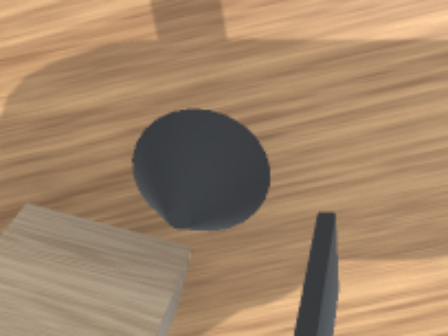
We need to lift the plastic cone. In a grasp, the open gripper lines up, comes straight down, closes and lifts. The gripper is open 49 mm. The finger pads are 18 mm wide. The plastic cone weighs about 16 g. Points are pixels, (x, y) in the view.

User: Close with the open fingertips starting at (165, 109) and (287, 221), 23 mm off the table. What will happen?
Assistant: The fingers miss it, and close on air.
